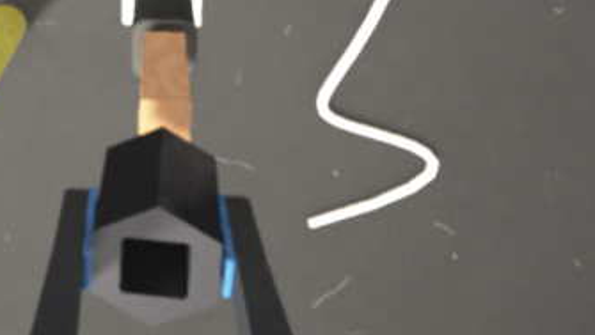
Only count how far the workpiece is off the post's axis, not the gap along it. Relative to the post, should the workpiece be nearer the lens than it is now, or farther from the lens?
Nearer
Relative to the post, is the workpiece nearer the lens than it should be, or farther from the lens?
Farther
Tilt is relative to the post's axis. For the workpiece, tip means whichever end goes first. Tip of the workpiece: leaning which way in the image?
Right
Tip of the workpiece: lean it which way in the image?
Left
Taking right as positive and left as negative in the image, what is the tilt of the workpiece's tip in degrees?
2°
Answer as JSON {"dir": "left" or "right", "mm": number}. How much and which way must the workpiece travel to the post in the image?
{"dir": "right", "mm": 1.5}
